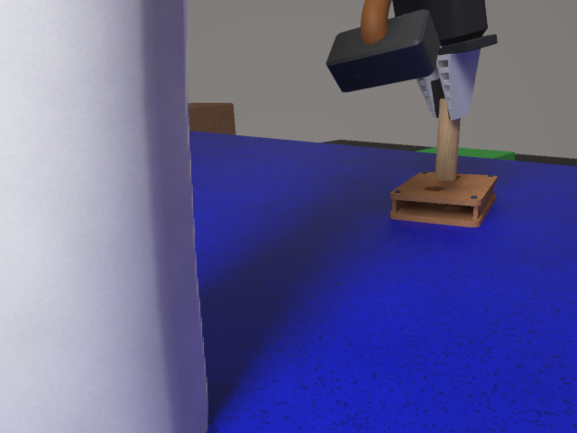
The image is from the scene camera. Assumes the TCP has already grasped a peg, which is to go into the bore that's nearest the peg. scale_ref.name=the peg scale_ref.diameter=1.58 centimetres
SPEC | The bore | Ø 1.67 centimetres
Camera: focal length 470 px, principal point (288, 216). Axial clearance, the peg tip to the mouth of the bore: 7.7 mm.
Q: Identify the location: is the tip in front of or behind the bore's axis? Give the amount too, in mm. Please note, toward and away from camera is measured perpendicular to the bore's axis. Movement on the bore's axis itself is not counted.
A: Can't tell exactly from this view: somewhere between 6.0 mm in front and 9.0 mm behind. I'd look again from closer, or from another side.
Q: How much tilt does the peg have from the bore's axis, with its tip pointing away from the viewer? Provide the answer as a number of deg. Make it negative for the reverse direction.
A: 3
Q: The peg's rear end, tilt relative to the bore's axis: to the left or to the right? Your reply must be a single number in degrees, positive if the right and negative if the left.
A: 1
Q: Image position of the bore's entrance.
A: (435, 188)
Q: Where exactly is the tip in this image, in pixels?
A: (445, 178)
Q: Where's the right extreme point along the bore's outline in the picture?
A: (446, 189)
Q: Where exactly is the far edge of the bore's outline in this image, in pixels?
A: (435, 186)
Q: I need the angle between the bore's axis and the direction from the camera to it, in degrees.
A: 77°
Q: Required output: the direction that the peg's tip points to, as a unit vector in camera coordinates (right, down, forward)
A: [0.04, 0.95, 0.32]
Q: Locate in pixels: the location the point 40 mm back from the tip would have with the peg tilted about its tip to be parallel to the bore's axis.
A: (447, 126)
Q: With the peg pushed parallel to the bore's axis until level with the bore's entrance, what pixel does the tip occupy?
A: (444, 187)
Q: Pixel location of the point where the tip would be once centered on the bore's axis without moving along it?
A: (435, 179)
